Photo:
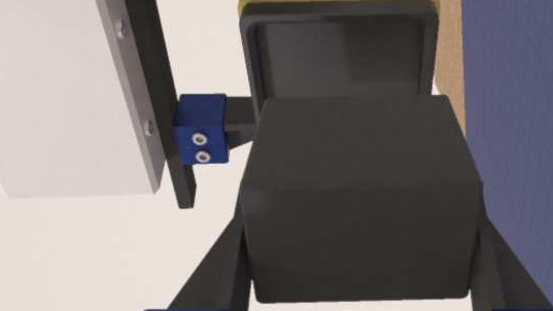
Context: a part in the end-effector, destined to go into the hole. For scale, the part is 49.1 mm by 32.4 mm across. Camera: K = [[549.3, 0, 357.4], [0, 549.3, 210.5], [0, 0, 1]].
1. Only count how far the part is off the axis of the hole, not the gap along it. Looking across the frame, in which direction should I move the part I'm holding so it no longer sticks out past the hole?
To the left.
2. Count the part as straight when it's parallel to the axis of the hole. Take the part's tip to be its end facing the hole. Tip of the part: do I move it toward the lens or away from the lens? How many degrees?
Toward the lens, 12°
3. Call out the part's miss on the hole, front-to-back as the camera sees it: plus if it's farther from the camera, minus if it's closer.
+5 mm
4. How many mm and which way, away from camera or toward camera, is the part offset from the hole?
5 mm away from the camera.
